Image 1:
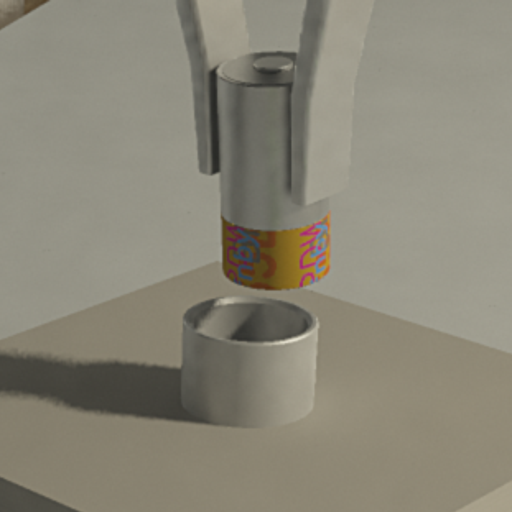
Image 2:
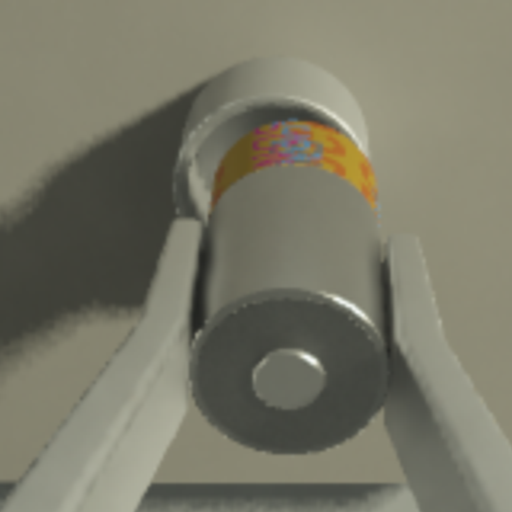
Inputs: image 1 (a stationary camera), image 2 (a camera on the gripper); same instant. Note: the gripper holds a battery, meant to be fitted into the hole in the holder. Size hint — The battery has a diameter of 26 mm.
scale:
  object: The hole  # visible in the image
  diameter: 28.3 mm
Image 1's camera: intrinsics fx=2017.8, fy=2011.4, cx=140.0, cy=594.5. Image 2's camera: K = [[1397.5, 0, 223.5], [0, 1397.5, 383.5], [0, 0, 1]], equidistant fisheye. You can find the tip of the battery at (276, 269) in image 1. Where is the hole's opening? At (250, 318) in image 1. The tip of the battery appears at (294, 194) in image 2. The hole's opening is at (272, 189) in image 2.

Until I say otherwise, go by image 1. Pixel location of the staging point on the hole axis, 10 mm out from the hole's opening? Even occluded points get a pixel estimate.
(252, 280)
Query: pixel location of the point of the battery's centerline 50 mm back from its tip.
(273, 67)
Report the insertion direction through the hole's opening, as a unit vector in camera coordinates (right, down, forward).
[-0.01, 0.88, 0.48]
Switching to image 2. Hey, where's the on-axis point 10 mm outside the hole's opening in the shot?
(271, 213)
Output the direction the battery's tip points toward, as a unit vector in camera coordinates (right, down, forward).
[0.06, -0.58, 0.82]
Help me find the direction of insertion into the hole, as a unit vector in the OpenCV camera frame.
[0.06, -0.50, 0.86]
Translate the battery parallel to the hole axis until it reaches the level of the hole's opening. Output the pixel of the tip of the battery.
(295, 165)
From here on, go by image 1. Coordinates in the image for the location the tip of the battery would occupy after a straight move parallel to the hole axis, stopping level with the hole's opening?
(273, 318)
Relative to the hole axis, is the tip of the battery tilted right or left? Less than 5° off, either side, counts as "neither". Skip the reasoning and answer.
neither
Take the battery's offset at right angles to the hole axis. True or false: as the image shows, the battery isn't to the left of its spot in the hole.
True
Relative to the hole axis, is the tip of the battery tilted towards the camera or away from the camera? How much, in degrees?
away, 4°
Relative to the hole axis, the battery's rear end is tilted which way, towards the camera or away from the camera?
towards
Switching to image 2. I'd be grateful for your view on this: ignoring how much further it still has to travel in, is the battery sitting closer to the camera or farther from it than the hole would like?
closer
